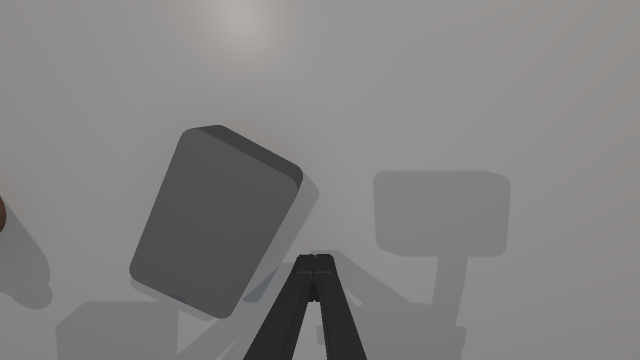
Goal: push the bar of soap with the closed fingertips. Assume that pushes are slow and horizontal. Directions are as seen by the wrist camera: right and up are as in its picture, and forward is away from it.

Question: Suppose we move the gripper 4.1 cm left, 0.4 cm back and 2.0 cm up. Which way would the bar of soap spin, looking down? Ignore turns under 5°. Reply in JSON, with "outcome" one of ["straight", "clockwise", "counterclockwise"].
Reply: {"outcome": "straight"}
